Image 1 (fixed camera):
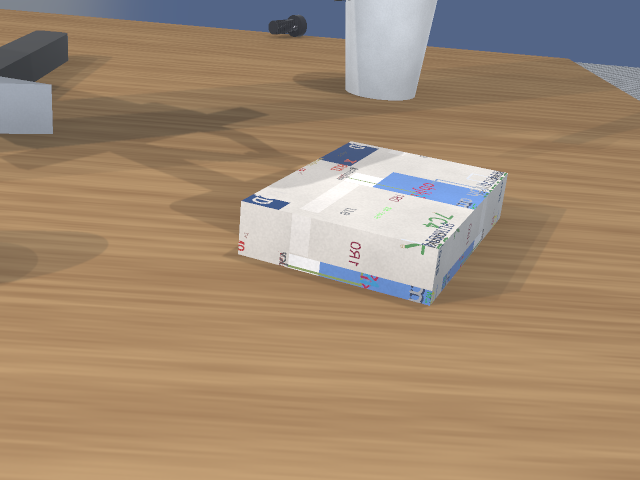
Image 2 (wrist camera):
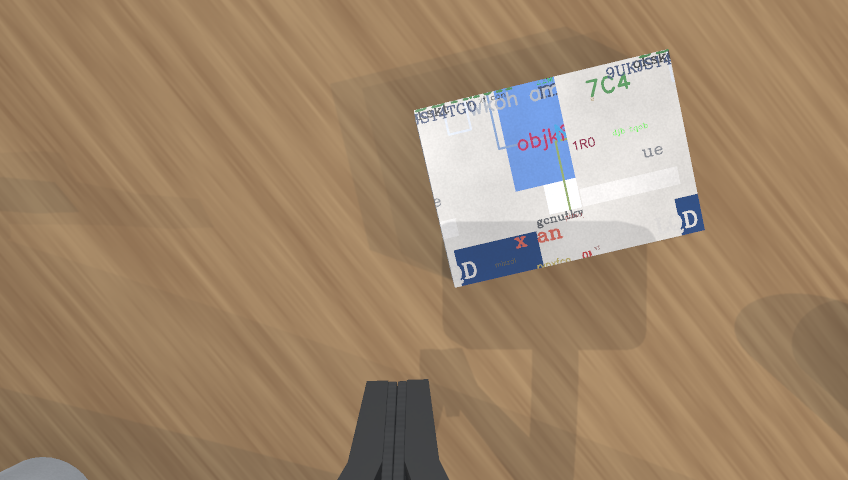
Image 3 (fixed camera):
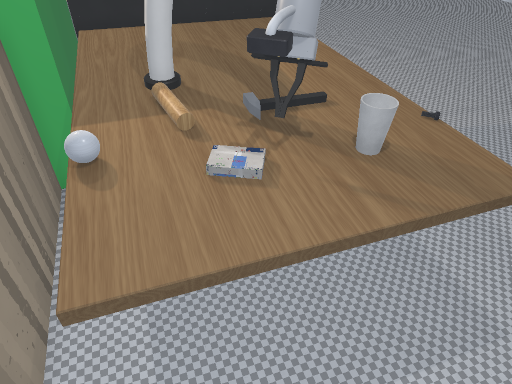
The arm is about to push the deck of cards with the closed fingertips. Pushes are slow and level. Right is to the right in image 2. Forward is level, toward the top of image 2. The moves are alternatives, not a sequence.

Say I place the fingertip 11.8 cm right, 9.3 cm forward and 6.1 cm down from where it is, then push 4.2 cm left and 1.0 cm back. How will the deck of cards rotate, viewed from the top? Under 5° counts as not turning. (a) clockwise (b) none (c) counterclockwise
c

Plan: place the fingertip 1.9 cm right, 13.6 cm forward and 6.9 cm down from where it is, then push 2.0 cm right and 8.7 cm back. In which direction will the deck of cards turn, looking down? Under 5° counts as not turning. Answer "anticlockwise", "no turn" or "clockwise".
anticlockwise

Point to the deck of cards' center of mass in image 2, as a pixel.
(553, 172)

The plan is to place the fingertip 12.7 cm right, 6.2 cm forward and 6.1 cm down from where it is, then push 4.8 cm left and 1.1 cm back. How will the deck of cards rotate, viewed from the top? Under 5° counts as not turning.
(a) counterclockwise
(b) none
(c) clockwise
c

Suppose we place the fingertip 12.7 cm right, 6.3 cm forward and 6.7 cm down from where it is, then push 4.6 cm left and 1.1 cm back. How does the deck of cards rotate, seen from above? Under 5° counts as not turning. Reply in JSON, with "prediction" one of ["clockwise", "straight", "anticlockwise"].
{"prediction": "clockwise"}

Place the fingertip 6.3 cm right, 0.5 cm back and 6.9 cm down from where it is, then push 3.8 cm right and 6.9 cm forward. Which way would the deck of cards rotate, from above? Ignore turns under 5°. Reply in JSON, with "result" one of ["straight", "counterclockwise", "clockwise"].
{"result": "counterclockwise"}

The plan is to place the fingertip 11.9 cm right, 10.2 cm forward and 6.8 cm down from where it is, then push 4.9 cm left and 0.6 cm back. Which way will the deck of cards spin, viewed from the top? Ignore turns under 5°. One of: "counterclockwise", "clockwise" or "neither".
counterclockwise

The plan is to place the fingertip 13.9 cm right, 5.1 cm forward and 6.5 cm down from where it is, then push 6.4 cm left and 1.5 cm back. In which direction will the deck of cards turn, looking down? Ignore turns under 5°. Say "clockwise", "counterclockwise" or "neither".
clockwise

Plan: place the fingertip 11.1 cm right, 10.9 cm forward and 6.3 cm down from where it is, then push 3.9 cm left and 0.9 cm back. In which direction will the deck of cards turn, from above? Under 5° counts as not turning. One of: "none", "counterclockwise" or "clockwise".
counterclockwise

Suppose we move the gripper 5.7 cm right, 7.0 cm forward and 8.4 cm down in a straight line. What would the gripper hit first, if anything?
The deck of cards

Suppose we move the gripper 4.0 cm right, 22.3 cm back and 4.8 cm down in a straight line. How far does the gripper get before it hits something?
All the way

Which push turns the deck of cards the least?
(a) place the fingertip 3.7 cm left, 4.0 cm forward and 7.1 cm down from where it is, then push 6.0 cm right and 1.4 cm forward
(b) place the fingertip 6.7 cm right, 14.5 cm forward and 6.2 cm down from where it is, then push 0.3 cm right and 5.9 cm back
(a)

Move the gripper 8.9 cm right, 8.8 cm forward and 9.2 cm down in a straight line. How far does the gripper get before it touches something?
About 9.3 cm
